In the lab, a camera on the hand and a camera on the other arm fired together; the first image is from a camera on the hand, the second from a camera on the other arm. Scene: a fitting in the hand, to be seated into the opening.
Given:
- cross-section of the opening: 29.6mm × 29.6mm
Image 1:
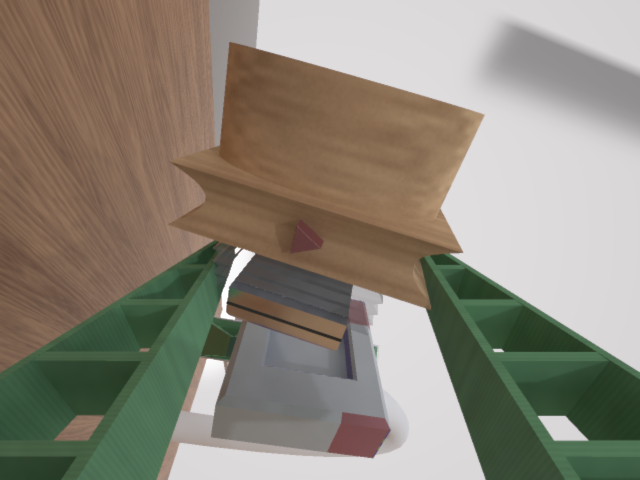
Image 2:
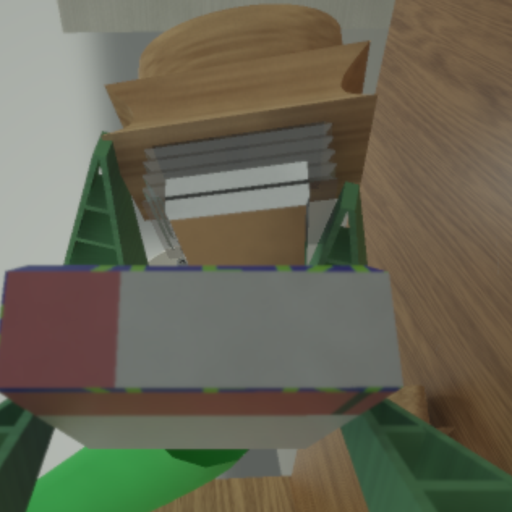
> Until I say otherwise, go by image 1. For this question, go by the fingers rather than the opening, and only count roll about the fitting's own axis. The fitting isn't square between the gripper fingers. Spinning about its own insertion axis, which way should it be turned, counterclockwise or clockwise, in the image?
counterclockwise
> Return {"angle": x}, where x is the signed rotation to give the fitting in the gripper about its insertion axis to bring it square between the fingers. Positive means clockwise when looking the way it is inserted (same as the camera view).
{"angle": -11}
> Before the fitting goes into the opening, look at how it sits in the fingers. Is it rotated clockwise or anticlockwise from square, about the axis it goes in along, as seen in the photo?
It's rotated clockwise from square.
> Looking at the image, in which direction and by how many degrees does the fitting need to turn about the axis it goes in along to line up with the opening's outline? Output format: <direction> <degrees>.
counterclockwise 11
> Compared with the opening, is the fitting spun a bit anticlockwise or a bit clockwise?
clockwise
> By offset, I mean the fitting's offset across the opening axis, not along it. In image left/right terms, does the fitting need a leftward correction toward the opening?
No
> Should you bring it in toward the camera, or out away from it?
Out away from it
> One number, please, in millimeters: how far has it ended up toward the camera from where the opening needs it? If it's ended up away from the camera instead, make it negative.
+13.2 mm
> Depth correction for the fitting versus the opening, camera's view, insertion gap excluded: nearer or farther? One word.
farther
